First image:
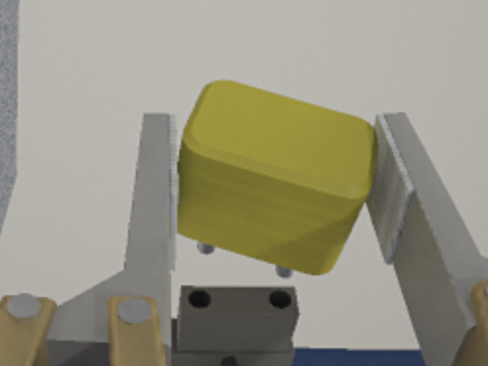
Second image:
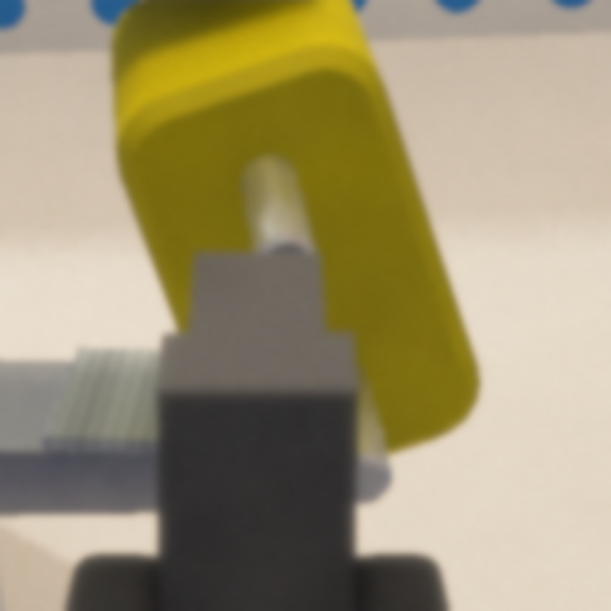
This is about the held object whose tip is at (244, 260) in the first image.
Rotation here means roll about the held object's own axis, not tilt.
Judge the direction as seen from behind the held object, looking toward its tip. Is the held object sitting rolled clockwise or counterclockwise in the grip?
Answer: clockwise
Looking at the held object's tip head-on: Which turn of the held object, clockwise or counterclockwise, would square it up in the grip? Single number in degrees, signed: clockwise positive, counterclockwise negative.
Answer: 19
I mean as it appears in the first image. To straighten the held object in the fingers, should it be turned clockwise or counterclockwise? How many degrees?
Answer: counterclockwise, 19 degrees
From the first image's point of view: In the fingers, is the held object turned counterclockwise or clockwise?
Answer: clockwise
